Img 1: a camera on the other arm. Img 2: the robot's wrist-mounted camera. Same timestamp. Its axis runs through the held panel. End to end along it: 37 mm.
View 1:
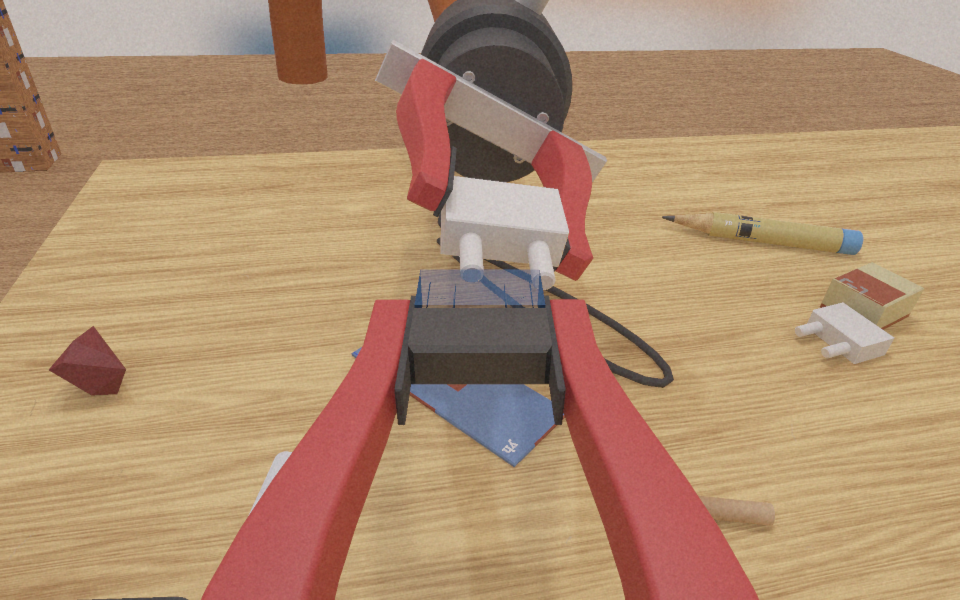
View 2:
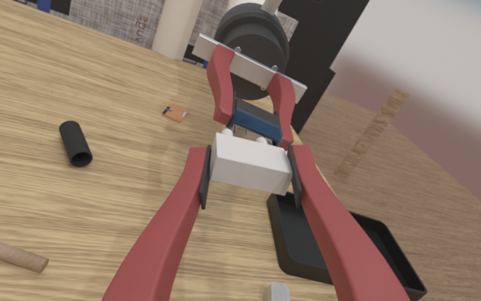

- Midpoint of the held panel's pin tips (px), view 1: (508, 279)
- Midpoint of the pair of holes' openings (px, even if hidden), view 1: (479, 286)
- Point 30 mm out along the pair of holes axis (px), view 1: (479, 231)
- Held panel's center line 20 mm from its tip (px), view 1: (502, 232)
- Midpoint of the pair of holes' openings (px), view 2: (255, 139)
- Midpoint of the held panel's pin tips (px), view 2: (243, 137)
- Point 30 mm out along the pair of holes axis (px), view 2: (257, 175)
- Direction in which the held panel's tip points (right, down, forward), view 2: [-0.08, -0.46, 0.88]
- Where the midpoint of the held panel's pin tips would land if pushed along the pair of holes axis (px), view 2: (243, 134)
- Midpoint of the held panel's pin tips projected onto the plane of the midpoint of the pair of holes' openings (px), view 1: (508, 286)
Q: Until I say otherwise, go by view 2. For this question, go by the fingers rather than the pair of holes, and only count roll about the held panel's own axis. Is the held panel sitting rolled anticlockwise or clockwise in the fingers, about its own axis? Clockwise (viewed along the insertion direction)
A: Clockwise
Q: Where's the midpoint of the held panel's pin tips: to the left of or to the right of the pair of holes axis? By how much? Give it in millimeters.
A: 6.0 mm left
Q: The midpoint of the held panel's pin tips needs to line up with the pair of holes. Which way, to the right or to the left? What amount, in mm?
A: 6.0 mm right
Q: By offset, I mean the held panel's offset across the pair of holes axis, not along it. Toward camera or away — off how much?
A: 3.5 mm toward the camera.
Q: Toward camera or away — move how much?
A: 3.5 mm away from the camera.
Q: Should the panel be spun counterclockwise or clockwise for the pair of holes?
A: Clockwise
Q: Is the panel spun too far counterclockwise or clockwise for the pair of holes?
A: Counterclockwise
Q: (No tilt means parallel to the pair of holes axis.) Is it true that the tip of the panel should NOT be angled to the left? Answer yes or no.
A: yes
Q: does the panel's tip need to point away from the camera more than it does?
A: no
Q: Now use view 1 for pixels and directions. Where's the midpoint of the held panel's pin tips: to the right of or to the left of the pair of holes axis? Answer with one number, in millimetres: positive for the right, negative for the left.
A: 7.0
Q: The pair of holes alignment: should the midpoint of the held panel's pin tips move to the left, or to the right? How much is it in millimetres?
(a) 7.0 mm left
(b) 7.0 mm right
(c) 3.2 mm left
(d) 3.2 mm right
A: a
